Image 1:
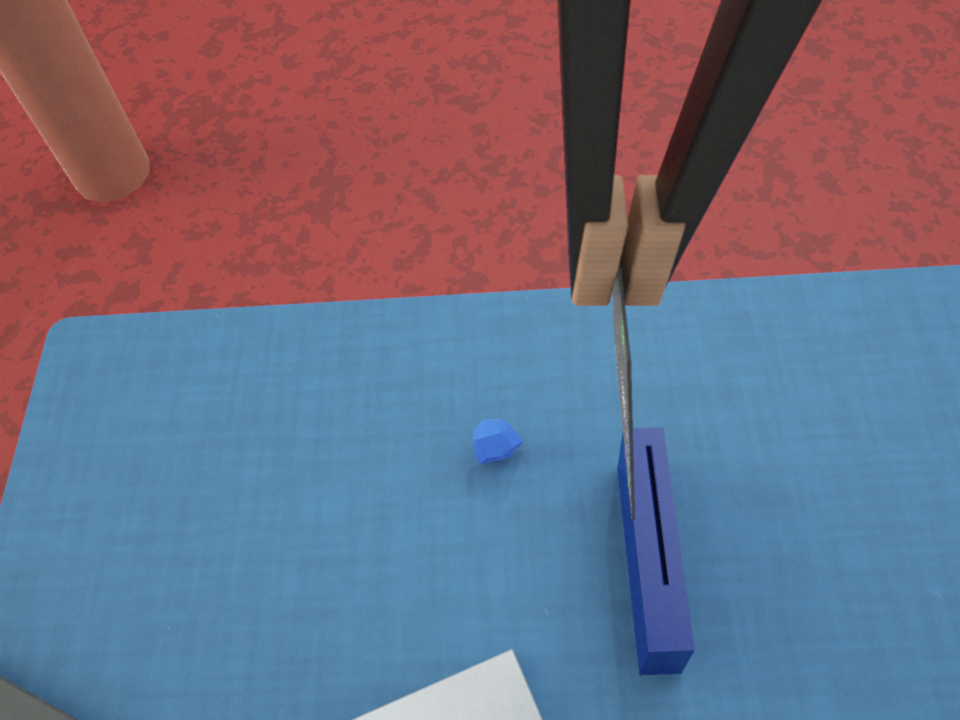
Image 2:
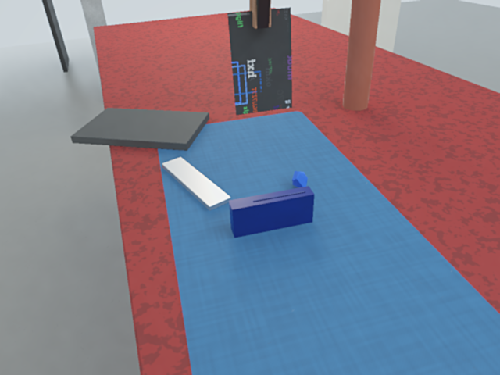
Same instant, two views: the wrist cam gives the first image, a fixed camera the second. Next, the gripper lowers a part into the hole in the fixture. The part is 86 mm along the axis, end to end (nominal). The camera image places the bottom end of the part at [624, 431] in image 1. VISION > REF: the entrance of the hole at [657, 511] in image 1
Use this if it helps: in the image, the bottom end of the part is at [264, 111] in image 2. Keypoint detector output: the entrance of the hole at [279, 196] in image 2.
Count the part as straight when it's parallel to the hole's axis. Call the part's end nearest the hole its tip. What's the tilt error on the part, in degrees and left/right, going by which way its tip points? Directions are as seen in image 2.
2° right

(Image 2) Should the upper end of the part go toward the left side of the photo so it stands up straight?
No
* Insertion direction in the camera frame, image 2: [0.04, 0.83, 0.56]

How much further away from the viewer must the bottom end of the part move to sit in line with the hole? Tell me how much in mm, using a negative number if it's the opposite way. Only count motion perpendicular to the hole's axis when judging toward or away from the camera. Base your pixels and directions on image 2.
-16
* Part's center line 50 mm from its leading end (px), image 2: [261, 55]

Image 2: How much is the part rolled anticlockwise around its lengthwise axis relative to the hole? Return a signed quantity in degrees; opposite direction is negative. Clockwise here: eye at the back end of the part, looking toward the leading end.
-1
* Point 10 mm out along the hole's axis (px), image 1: [660, 501]
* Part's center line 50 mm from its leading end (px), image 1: [620, 339]
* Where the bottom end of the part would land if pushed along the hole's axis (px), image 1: [608, 536]

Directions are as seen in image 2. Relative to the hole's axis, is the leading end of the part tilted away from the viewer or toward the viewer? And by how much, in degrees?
Toward, 5°

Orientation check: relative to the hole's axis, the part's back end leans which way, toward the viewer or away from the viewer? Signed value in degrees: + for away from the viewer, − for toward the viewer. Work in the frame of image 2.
5
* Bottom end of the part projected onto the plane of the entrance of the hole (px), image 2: [265, 188]
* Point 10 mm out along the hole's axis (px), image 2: [279, 188]
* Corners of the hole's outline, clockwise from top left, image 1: [646, 446], [651, 446], [669, 582], [663, 582]
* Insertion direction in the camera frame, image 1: [0.07, 0.52, 0.85]
